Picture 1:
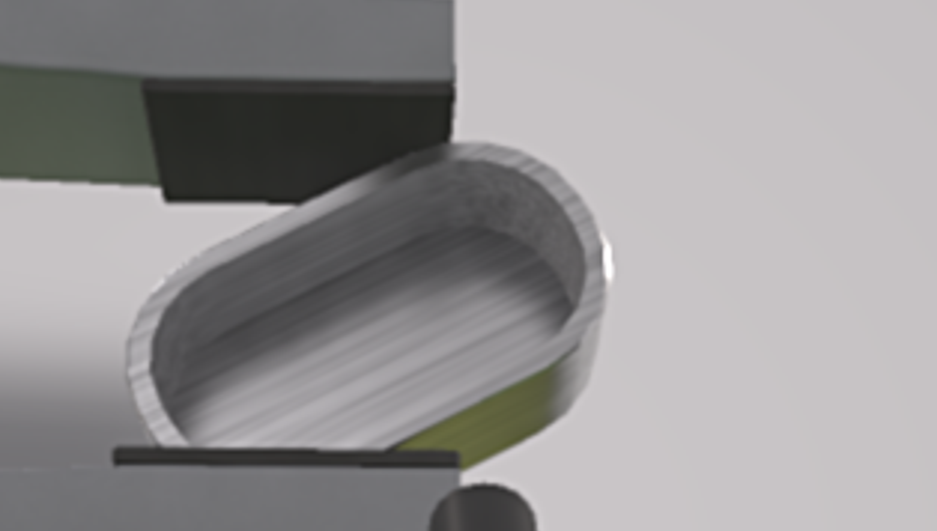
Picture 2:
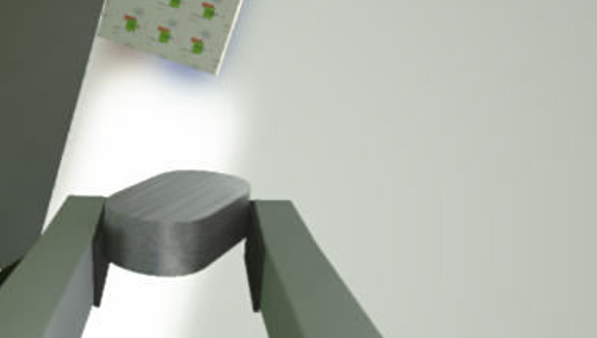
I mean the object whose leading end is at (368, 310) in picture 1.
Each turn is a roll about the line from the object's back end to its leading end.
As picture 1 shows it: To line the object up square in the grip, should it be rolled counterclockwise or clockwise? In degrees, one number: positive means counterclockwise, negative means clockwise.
-28.3
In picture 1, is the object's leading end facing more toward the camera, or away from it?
Toward
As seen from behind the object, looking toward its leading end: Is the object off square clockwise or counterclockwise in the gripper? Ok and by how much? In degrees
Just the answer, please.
Clockwise, 28.3°
